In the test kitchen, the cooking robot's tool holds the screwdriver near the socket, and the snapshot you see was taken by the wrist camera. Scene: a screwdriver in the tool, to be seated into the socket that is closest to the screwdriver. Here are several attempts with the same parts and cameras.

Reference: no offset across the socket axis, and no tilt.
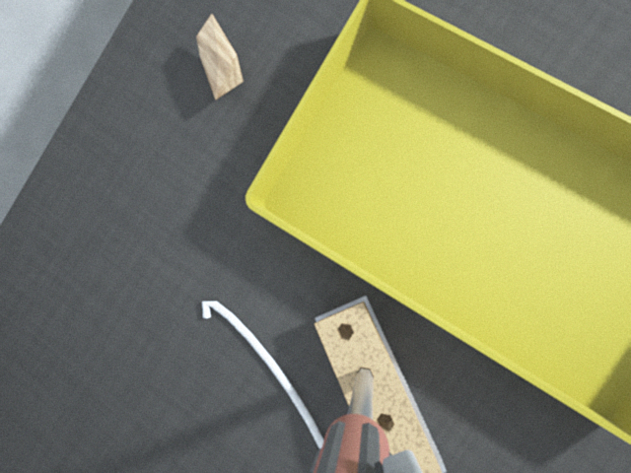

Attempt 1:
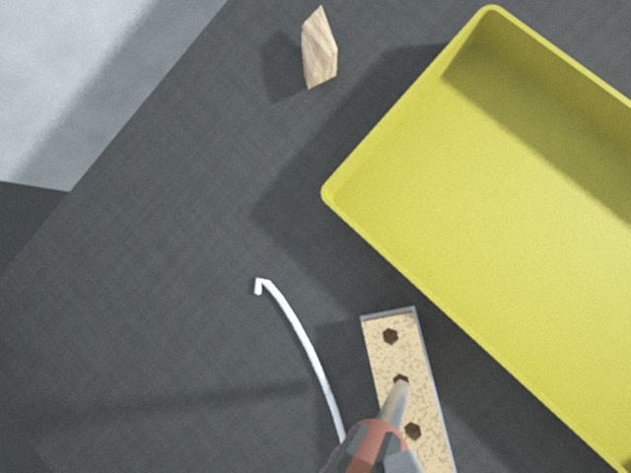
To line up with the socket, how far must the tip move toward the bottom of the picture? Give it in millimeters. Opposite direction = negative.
0.1
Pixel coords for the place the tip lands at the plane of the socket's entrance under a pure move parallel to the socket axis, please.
(401, 382)
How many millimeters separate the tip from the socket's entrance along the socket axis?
Unclear when looking along the axis: about 0 to 22 mm. A side view would settle it.

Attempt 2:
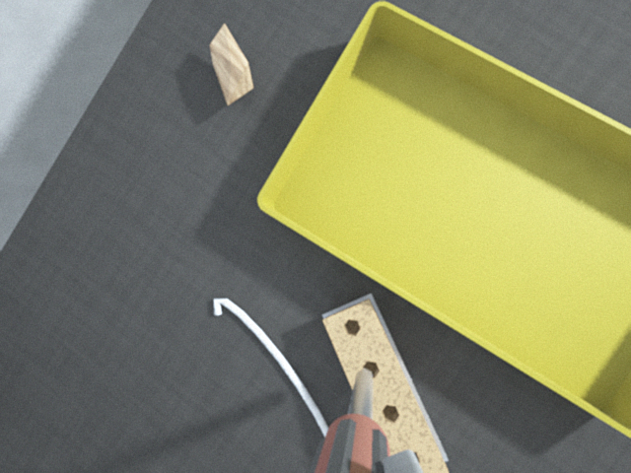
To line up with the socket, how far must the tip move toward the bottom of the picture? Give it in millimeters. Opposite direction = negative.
-1.2
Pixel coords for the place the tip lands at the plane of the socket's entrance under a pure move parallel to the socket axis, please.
(365, 371)
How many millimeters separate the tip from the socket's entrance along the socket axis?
Unclear when looking along the axis: about 0 to 22 mm. A side view would settle it.

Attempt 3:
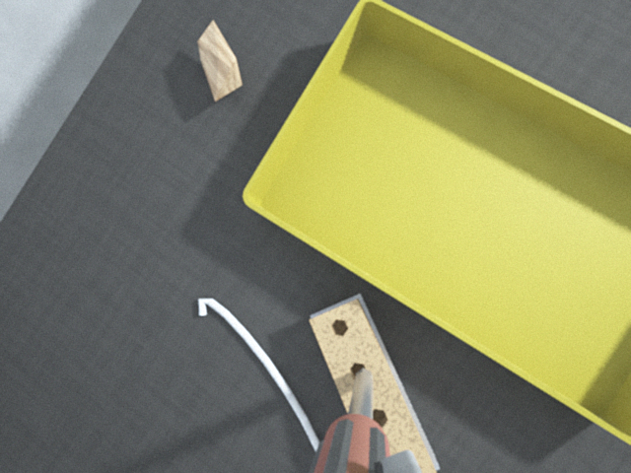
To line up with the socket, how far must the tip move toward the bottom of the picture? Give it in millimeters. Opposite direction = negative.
-2.1
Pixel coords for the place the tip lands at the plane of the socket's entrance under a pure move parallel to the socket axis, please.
(364, 375)
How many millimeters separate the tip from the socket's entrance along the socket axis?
Unclear when looking along the axis: about 0 to 12 mm. A side view would settle it.

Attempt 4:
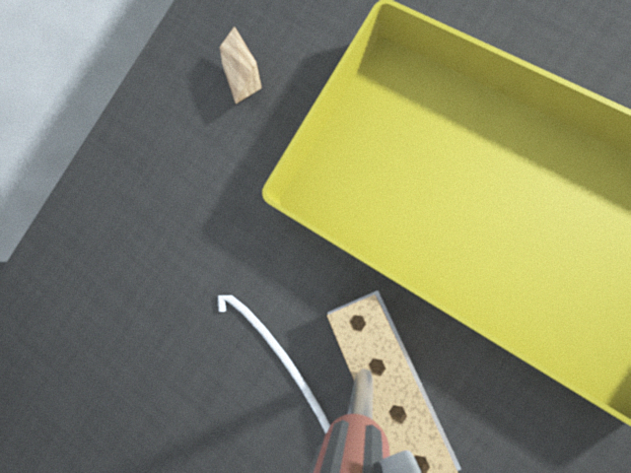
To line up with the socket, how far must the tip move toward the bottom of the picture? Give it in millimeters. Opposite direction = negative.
-4.7
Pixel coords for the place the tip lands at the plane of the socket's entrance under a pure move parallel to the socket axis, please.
(364, 375)
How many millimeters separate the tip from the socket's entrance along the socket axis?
Unclear when looking along the axis: about 0 to 13 mm. A side view would settle it.

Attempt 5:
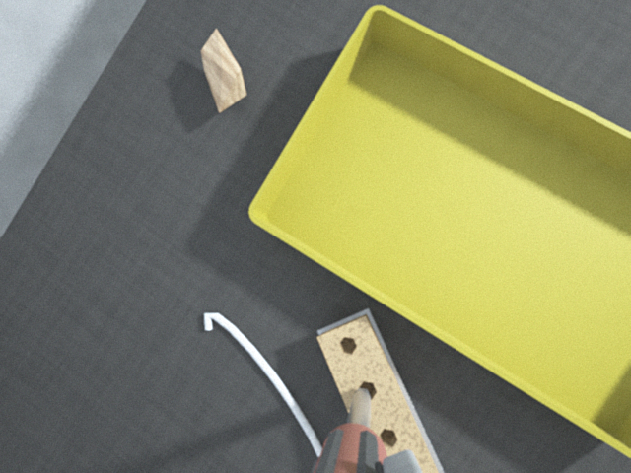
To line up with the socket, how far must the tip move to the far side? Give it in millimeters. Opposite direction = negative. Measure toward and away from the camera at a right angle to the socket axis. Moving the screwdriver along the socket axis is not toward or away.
-3.1
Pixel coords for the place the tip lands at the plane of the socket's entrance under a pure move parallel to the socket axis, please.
(361, 395)
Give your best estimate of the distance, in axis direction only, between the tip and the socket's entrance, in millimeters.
1.4 mm

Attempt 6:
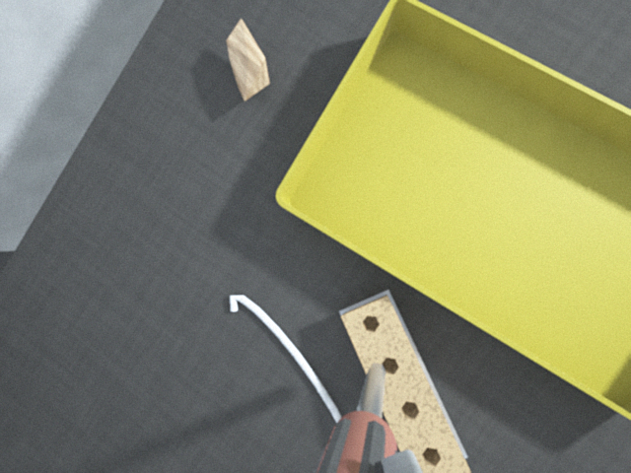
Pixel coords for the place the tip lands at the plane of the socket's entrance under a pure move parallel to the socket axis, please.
(376, 365)
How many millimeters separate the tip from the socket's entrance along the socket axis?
Unclear when looking along the axis: about 0 to 23 mm. A side view would settle it.

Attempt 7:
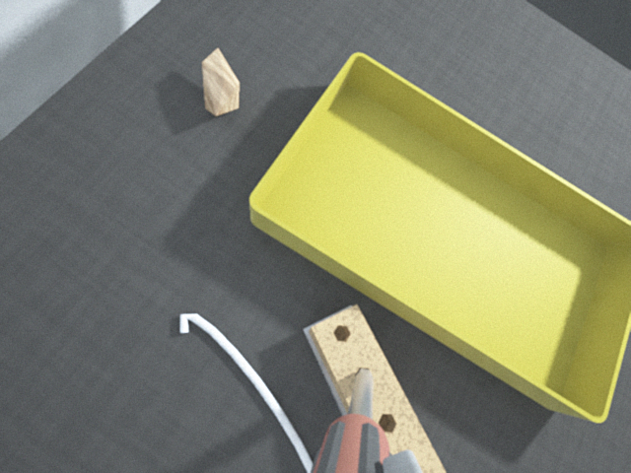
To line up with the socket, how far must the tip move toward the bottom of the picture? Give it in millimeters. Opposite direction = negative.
0.0
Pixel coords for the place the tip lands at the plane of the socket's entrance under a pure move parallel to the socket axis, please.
(363, 376)
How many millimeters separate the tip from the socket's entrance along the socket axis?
Unclear when looking along the axis: about 0 to 12 mm. A side view would settle it.
